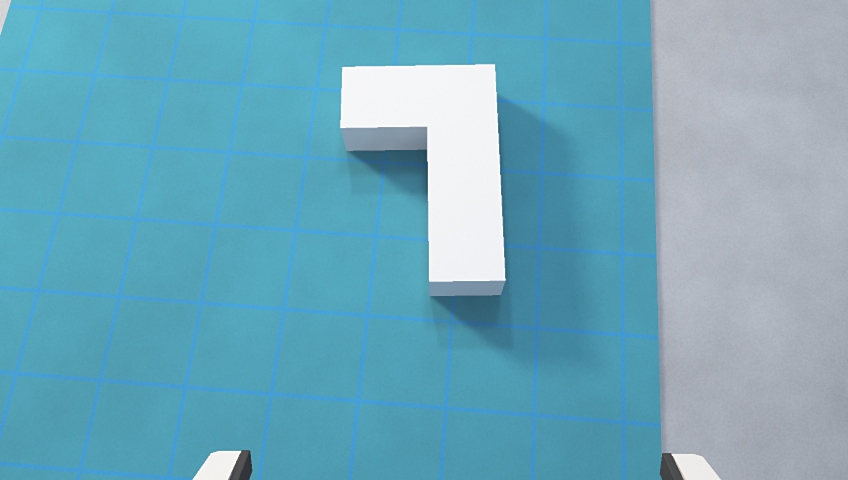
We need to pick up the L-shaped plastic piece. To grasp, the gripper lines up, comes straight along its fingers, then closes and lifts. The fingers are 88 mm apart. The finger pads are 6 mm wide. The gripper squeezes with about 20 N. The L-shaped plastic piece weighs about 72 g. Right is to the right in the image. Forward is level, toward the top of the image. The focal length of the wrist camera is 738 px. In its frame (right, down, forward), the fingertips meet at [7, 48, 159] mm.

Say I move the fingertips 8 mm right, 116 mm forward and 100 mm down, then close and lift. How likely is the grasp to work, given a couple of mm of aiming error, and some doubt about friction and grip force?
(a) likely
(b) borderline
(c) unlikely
b

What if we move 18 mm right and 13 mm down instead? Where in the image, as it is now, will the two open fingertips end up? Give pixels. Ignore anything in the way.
[341, 462] and [721, 465]

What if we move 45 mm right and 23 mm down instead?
[458, 464] and [820, 467]

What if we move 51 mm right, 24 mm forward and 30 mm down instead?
[475, 370] and [810, 372]

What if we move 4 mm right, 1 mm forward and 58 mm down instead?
[311, 465] and [614, 467]

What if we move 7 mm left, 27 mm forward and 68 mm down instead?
[286, 382] and [565, 383]

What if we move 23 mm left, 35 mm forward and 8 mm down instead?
[176, 312] and [540, 313]
